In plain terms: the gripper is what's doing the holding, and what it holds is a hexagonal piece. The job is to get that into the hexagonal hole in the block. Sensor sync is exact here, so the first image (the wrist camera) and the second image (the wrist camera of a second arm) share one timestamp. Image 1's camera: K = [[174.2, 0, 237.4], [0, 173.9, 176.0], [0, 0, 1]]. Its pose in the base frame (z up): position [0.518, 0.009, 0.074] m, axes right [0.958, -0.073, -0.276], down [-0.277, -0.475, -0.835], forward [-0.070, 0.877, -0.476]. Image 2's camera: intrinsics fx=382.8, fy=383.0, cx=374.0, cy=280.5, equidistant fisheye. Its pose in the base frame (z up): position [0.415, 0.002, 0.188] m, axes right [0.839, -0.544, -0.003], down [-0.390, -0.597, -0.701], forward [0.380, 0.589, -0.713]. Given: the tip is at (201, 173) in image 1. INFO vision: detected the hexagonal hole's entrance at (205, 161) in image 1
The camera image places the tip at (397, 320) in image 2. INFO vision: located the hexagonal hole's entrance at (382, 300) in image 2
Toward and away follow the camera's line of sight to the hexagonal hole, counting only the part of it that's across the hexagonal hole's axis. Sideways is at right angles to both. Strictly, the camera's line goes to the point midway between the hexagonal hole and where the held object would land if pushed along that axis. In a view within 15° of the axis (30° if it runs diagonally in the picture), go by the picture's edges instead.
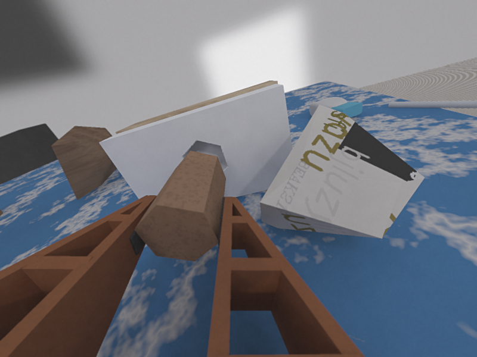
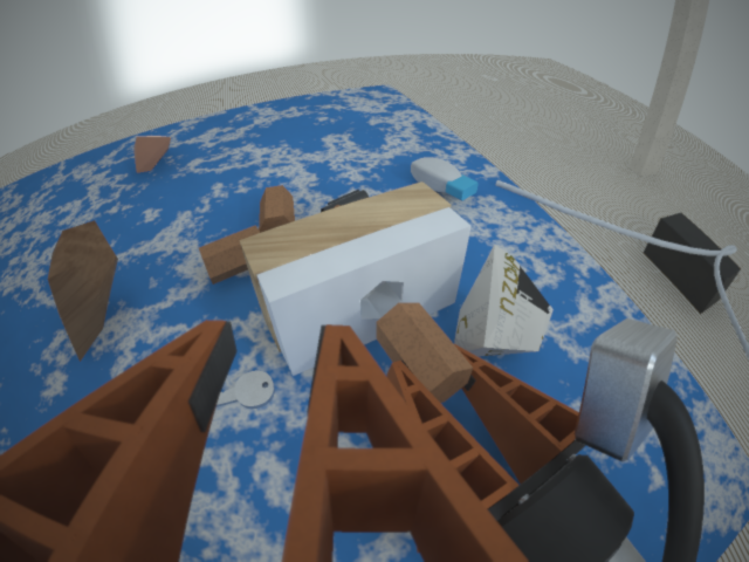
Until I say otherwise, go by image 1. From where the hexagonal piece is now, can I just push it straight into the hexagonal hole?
Yes. It's lined up and straight, so push it straight in.
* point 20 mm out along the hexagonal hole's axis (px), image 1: (200, 176)
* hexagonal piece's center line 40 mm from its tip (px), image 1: (182, 224)
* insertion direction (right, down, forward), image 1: [-0.01, -0.49, 0.87]
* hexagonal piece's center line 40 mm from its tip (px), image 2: (442, 379)
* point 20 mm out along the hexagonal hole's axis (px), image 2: (401, 326)
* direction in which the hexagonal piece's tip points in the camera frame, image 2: [-0.48, -0.62, 0.61]
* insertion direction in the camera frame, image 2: [-0.49, -0.62, 0.61]
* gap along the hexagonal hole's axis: 16 mm
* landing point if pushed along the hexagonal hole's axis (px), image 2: (382, 300)
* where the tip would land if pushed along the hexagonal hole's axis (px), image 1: (205, 161)
